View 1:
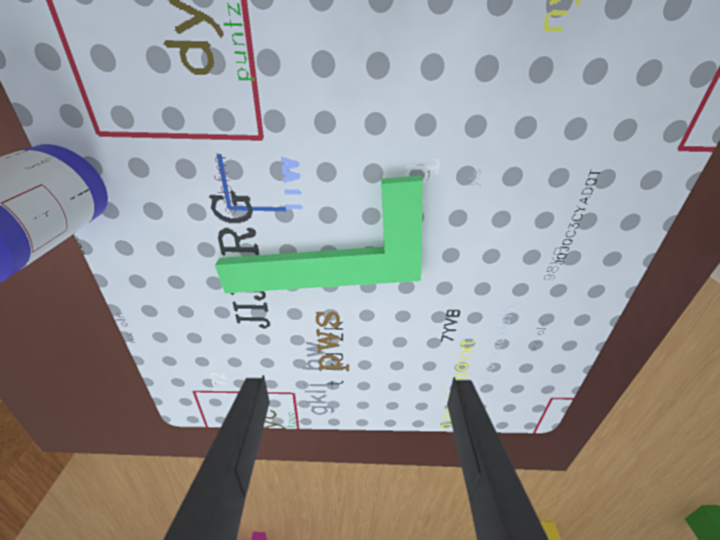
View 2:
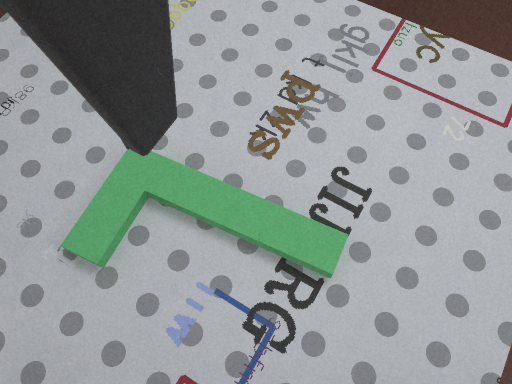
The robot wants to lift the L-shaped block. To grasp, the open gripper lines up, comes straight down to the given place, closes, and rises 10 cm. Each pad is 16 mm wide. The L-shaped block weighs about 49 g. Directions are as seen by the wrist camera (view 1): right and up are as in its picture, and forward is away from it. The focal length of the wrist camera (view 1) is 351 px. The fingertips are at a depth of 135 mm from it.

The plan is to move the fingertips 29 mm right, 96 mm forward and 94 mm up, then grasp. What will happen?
It's held firmly, and lifts cleanly.

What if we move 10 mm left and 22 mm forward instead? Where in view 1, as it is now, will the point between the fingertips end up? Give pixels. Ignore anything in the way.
[336, 373]

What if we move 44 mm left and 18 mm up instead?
[243, 343]

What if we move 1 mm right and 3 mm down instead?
[361, 396]

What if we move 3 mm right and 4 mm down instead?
[367, 399]
